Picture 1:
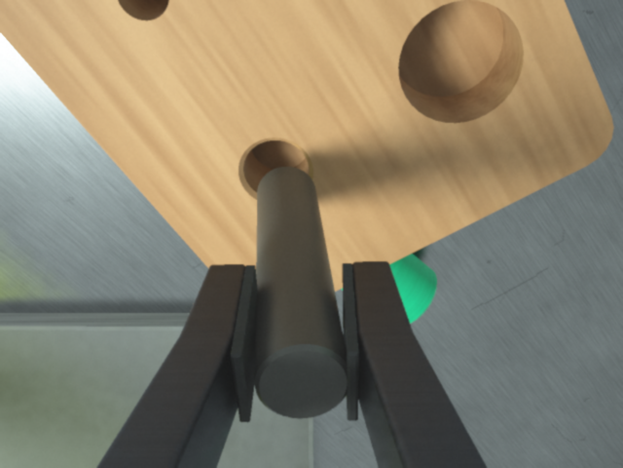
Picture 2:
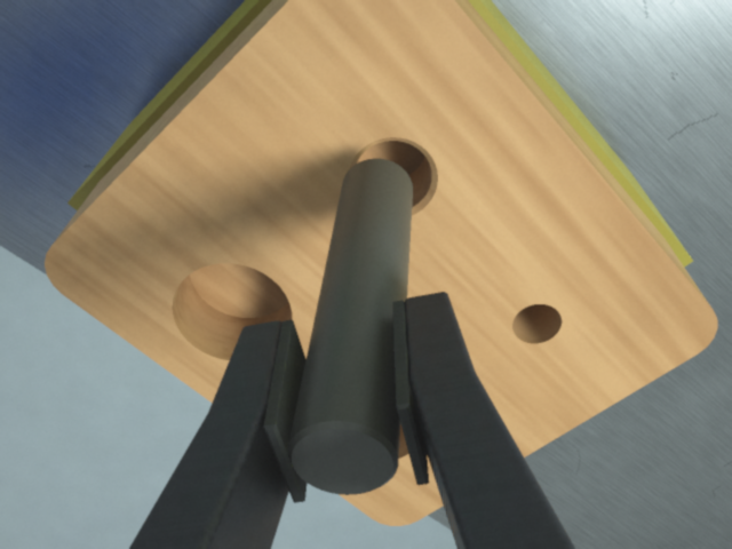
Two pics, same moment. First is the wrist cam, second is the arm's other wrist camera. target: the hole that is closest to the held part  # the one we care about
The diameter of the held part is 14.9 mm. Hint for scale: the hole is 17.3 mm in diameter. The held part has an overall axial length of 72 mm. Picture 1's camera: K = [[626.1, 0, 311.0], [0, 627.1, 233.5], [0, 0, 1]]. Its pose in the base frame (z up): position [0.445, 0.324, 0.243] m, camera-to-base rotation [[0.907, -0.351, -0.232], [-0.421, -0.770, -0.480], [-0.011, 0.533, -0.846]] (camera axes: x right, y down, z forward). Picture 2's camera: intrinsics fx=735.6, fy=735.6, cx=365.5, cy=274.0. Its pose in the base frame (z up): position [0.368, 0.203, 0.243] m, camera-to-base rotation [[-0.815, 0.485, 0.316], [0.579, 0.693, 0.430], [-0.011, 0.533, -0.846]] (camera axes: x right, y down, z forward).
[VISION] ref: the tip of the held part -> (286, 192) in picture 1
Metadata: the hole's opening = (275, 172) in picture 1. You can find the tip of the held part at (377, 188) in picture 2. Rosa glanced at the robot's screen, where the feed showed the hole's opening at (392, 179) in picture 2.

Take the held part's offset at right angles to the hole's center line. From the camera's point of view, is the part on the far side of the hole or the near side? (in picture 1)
The far side

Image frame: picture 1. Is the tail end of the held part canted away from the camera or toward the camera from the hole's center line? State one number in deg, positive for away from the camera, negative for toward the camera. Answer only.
-5

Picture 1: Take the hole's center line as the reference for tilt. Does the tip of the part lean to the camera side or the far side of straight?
It leans to the far side, by 5°.

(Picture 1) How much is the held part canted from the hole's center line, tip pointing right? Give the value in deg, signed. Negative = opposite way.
-4
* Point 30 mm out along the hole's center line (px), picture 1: (268, 233)
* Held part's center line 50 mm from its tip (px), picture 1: (296, 305)
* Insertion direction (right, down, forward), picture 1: [0.01, -0.53, 0.85]
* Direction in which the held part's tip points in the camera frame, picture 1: [-0.07, -0.47, 0.88]
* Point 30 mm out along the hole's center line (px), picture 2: (396, 248)
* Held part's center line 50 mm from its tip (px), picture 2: (356, 351)
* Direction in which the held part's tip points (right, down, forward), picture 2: [0.08, -0.60, 0.80]
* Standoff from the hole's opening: 7.4 mm
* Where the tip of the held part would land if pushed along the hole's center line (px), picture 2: (377, 174)
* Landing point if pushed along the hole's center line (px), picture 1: (287, 179)

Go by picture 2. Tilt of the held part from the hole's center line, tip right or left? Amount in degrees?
Right, 4 deg

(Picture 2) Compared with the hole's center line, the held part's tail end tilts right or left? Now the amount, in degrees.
Left, 4 deg
